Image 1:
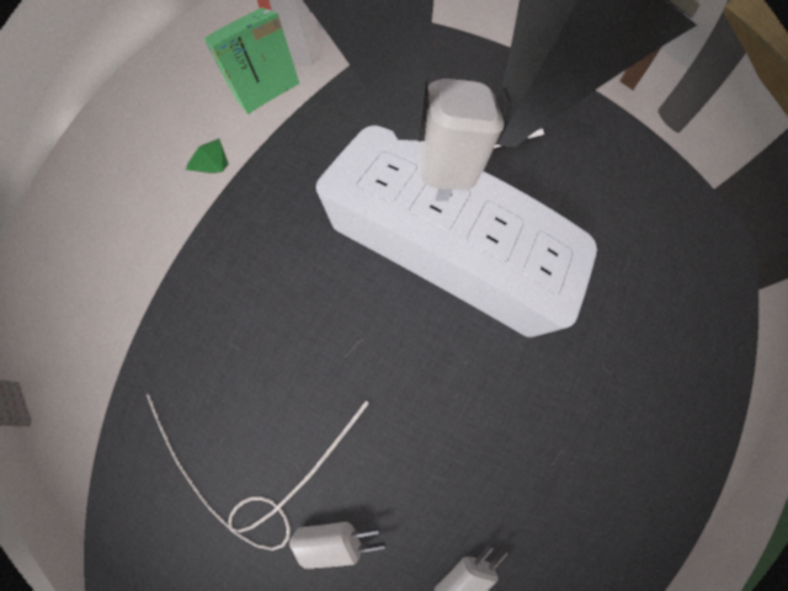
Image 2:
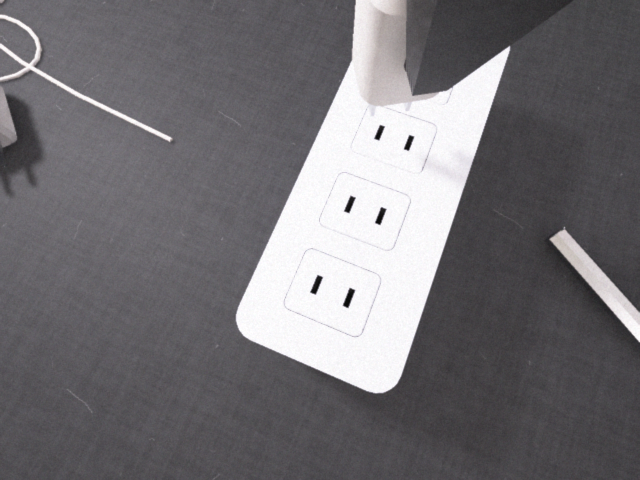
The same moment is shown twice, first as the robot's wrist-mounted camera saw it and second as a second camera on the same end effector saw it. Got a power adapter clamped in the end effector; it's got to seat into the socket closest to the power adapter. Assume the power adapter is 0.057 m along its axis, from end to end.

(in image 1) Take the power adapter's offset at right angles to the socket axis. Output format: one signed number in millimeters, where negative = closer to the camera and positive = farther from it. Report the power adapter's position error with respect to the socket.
-5

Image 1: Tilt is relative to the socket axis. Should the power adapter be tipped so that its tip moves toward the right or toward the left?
Its tip should move toward the right.

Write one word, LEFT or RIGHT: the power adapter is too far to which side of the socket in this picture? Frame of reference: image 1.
LEFT

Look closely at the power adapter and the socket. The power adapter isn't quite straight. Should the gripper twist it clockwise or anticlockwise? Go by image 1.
clockwise

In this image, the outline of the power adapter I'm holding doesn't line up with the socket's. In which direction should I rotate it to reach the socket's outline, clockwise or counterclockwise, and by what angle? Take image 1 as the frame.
Clockwise, 31°.

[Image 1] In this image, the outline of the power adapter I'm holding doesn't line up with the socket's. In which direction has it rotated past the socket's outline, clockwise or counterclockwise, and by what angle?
Counterclockwise, 31°.
